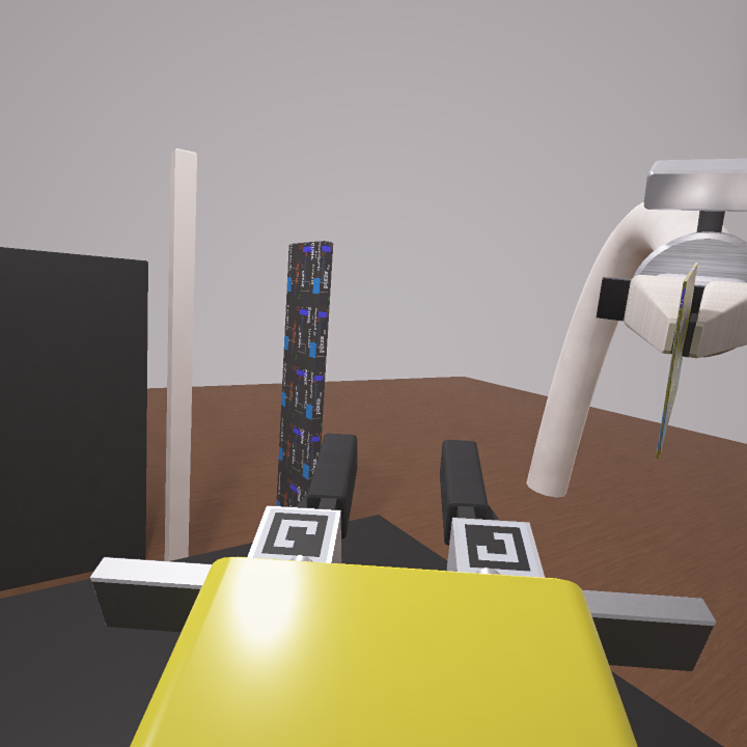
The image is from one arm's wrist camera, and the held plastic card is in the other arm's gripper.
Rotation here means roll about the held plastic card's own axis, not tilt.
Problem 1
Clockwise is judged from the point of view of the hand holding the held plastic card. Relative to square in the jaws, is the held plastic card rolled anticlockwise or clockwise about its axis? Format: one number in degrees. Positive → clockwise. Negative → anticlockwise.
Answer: +3

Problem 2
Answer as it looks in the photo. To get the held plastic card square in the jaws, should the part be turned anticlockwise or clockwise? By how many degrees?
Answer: Clockwise, 3°

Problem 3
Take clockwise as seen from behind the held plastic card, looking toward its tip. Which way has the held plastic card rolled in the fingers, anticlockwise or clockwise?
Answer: Clockwise

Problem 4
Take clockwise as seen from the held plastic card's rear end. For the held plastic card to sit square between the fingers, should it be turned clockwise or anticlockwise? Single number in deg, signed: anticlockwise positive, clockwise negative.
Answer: +3
